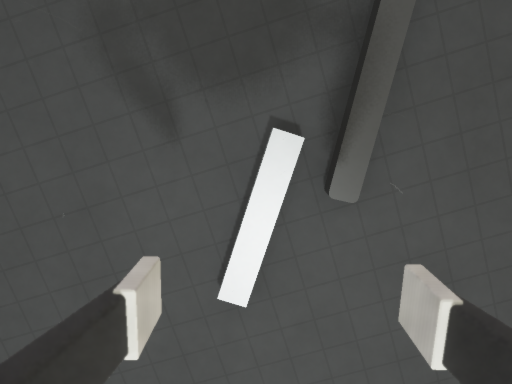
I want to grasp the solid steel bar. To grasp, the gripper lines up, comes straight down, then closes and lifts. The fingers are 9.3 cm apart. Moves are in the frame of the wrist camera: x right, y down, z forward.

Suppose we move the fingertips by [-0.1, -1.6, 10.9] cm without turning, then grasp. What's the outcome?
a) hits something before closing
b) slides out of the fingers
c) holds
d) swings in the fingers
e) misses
e

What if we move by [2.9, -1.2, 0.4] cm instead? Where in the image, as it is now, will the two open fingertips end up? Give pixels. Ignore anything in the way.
[237, 253] and [469, 260]

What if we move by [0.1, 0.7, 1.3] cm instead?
[172, 294] and [391, 301]

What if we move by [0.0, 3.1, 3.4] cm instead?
[180, 330] and [371, 336]

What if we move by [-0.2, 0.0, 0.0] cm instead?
[155, 285] and [395, 293]
